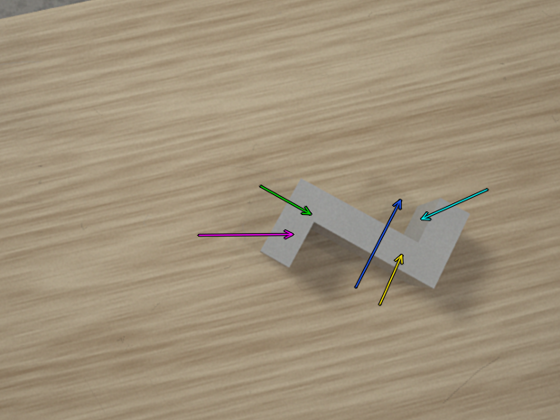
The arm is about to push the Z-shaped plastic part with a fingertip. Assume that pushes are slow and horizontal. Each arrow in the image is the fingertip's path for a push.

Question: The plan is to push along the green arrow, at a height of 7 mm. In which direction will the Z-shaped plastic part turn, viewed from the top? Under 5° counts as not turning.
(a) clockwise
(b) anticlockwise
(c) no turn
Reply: c
